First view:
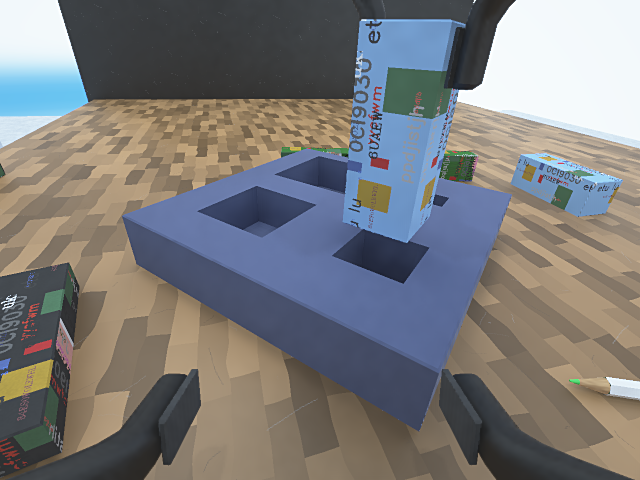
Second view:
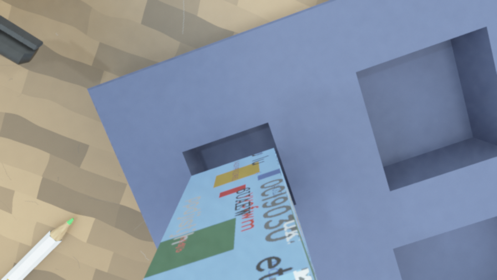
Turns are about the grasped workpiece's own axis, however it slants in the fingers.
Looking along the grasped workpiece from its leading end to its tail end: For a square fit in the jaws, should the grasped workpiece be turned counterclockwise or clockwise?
counterclockwise
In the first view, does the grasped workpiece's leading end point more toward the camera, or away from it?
away
